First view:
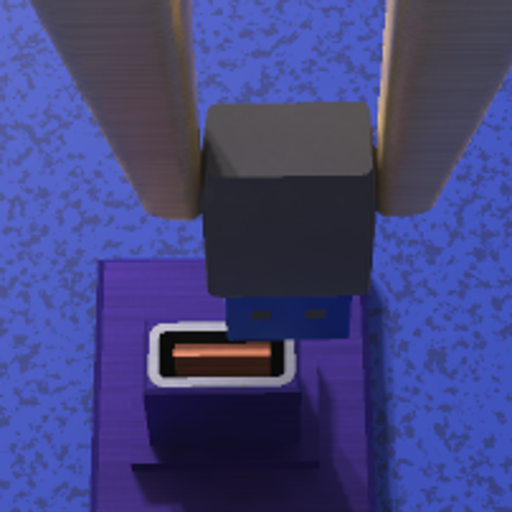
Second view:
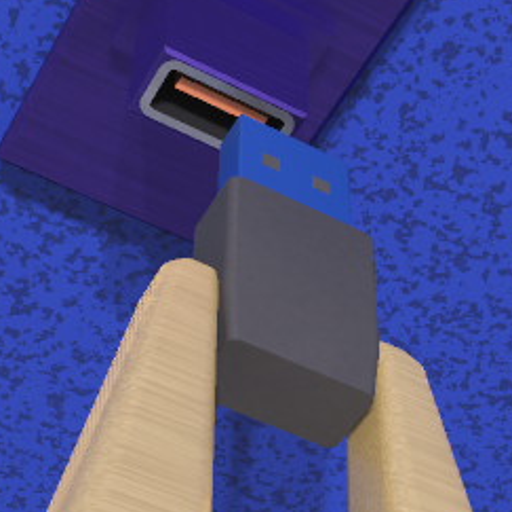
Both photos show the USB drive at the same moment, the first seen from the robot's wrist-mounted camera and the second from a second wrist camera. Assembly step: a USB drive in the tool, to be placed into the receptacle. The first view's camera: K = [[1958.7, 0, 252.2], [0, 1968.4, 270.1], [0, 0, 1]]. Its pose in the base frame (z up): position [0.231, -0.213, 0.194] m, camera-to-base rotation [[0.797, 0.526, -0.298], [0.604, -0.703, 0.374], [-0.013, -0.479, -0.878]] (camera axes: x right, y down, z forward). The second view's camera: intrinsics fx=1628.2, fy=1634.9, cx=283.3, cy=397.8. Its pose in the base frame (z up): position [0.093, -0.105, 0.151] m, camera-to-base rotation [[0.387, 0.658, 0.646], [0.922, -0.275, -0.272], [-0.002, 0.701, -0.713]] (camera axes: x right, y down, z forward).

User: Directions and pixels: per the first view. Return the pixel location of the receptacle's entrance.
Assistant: (221, 354)
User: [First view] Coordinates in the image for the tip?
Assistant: (287, 320)
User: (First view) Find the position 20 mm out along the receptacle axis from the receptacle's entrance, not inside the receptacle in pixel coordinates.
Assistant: (215, 256)
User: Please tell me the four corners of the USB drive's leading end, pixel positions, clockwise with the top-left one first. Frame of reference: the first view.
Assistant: (226, 301), (347, 299), (349, 340), (226, 341)
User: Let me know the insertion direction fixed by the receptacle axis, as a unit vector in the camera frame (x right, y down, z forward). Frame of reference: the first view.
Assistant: [0.01, 0.48, 0.88]
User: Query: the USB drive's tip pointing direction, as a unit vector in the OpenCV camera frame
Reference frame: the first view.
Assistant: [0.01, 0.48, 0.88]
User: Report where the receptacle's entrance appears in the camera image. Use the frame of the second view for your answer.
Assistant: (217, 114)
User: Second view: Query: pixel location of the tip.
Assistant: (284, 154)
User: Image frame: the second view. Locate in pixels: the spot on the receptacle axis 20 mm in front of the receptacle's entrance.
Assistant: (210, 244)
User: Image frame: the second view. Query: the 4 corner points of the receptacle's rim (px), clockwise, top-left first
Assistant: (171, 67), (286, 121), (261, 159), (147, 106)
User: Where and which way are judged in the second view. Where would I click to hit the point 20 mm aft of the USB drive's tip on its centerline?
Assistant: (284, 290)
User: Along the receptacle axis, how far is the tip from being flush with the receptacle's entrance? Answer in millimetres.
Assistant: 4.0 mm
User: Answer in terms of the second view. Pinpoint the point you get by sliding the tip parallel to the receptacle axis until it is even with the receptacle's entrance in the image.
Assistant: (284, 130)
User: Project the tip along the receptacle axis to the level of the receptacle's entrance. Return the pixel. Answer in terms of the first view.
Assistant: (287, 338)
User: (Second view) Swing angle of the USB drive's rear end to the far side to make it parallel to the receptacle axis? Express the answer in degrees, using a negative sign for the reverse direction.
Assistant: 0
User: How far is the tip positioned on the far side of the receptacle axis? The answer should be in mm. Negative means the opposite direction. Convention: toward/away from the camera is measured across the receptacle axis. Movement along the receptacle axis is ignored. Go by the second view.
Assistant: 1.6
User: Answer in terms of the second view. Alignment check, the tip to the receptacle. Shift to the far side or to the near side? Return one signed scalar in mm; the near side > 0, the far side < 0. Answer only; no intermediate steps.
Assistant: 1.6
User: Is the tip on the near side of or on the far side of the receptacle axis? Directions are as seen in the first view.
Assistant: far side
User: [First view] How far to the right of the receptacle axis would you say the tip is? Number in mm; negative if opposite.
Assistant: 6.6
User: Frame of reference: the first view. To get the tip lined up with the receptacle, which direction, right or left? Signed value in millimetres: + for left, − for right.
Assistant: 6.6
